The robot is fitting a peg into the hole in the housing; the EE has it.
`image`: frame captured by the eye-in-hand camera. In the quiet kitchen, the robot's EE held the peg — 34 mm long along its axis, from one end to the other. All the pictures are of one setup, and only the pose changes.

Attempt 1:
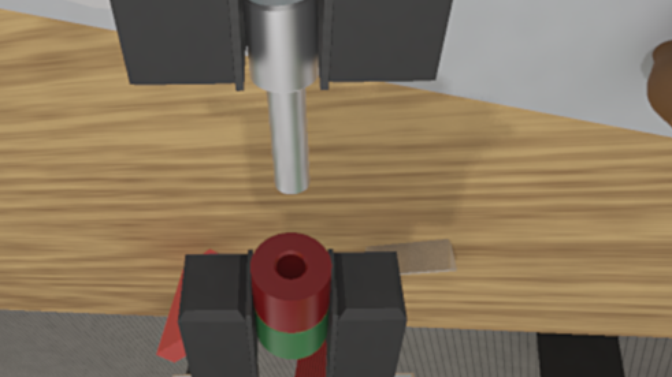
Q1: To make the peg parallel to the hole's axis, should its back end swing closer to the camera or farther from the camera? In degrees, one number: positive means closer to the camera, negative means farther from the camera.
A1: 5
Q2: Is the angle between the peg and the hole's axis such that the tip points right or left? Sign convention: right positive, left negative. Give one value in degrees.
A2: 2
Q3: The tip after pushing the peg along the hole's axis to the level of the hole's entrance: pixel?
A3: (293, 284)
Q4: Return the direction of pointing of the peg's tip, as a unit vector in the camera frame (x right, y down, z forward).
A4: [0.07, 0.77, 0.63]

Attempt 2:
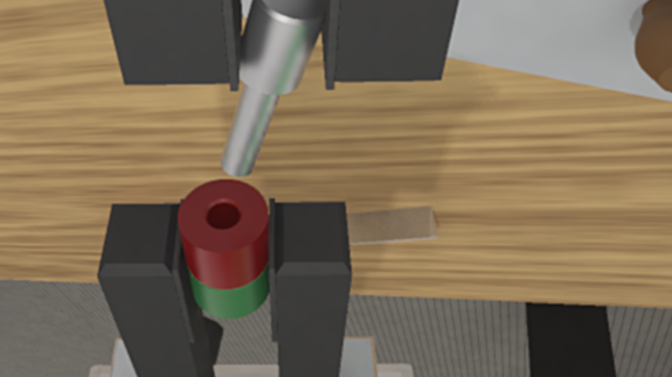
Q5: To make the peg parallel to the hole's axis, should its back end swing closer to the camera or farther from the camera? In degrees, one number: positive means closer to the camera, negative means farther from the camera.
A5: -3
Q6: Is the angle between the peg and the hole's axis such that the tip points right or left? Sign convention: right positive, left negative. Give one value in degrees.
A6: -15
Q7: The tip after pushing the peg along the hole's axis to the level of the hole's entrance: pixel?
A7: (241, 208)
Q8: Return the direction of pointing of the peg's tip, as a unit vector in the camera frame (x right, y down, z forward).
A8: [-0.24, 0.66, 0.72]

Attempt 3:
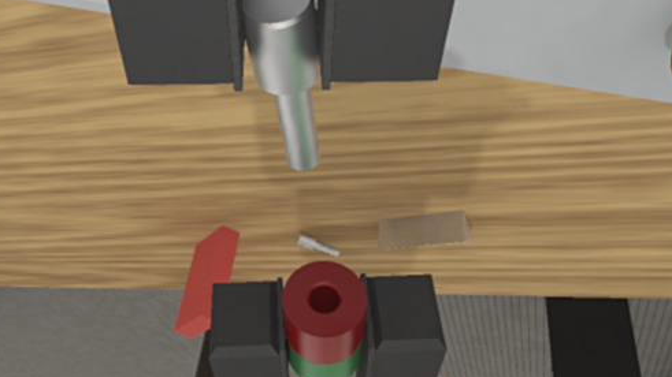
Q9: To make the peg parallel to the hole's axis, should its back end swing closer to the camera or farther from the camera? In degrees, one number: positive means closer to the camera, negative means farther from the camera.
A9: -3
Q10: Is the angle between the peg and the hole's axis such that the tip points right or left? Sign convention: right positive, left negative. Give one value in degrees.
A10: 5
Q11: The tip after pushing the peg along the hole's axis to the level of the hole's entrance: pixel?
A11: (306, 252)
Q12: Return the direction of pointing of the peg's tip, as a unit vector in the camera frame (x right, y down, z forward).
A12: [0.14, 0.62, 0.78]

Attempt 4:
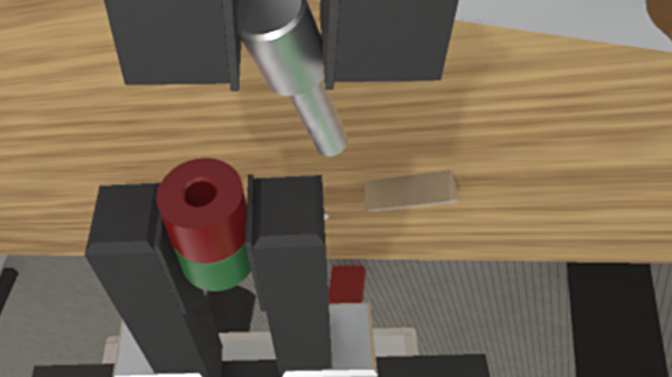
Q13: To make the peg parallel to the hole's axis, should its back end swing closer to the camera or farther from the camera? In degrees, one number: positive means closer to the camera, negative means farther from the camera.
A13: -6
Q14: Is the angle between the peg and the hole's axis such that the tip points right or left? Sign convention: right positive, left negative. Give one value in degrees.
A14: 14
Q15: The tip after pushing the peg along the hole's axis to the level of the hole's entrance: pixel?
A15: (332, 185)
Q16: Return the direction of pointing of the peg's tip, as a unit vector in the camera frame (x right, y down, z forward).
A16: [0.31, 0.51, 0.80]

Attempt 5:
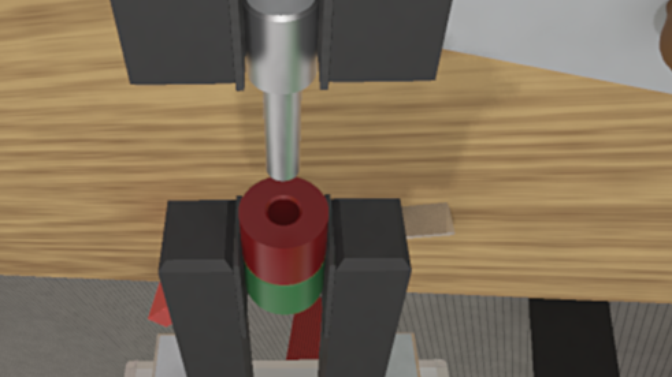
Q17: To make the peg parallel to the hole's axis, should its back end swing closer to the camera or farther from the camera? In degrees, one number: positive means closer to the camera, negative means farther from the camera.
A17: 0
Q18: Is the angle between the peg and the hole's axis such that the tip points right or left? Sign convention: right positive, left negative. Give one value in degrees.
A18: 0
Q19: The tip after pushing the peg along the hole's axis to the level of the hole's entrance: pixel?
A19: (283, 210)
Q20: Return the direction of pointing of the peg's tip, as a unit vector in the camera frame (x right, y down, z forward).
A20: [0.02, 0.68, 0.73]

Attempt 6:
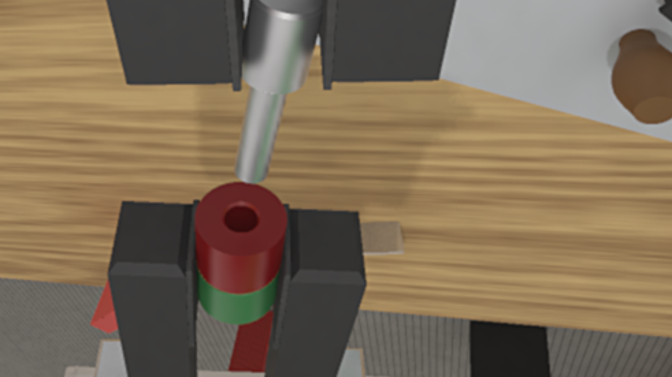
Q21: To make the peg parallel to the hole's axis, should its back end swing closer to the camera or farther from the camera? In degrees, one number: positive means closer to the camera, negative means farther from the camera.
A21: 1
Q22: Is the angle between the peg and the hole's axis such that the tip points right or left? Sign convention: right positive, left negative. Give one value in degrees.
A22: -5
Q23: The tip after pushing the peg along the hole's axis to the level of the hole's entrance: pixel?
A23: (248, 211)
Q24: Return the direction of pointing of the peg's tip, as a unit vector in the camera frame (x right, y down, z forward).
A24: [-0.16, 0.70, 0.70]

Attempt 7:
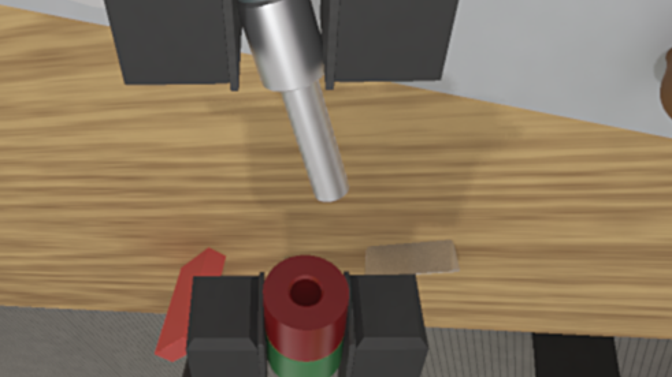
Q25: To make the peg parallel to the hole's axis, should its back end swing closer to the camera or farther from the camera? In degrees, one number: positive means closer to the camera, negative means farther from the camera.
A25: 12
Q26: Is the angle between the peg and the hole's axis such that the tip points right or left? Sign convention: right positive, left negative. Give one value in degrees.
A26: 17
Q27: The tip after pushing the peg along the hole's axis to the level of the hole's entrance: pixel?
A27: (324, 288)
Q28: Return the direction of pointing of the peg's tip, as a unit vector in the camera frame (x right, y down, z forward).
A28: [0.29, 0.82, 0.50]

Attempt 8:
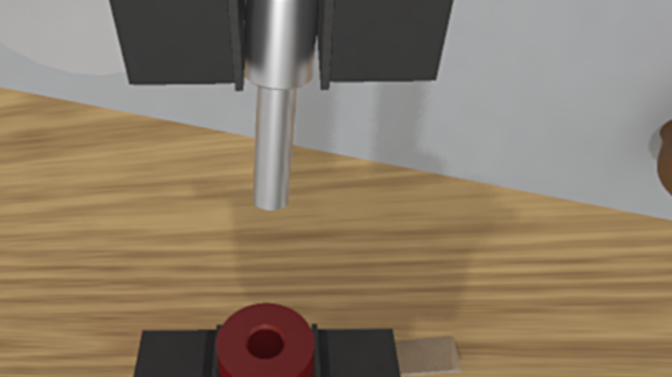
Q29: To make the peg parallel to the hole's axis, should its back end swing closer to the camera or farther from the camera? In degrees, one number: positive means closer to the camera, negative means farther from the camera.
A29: 7
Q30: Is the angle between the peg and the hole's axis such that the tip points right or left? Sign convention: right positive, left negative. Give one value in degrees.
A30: -4
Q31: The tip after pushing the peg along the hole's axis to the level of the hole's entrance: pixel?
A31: (273, 296)
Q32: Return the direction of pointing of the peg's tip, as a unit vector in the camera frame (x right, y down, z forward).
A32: [-0.05, 0.88, 0.48]
